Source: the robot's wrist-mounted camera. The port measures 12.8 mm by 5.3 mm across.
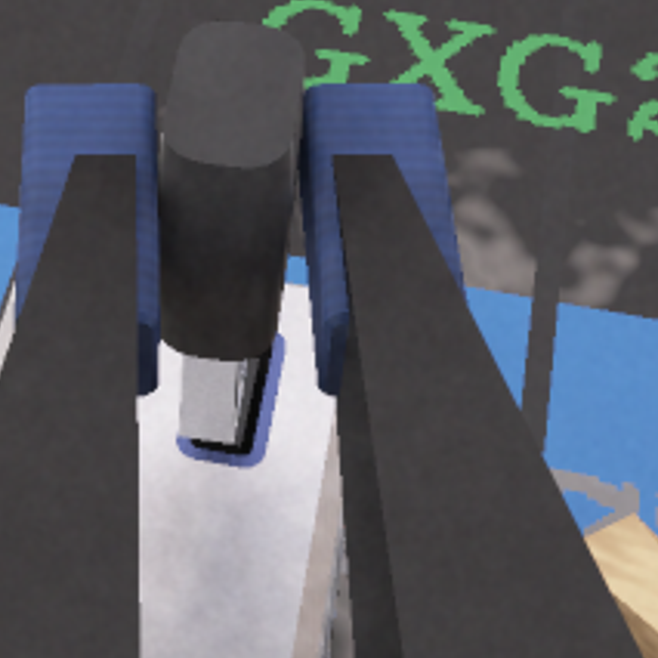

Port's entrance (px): [232, 392]
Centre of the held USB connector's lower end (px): [216, 381]
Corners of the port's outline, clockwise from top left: [215, 330], [274, 340], [250, 458], [188, 446]
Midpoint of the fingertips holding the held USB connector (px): [227, 122]
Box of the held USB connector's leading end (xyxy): [177, 321, 252, 446]
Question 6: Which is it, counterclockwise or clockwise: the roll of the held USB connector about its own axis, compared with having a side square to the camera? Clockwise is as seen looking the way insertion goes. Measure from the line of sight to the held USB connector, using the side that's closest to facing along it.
Clockwise
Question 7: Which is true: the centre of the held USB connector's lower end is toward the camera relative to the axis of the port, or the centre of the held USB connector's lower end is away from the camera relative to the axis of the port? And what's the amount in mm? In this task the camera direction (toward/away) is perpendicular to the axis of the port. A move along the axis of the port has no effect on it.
Toward, 5.3 mm
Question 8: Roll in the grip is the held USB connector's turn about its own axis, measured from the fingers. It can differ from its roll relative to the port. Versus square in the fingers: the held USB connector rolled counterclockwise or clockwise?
Clockwise
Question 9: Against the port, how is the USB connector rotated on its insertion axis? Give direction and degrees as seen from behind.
Anticlockwise 2°
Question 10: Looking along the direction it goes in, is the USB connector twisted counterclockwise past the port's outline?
Yes.
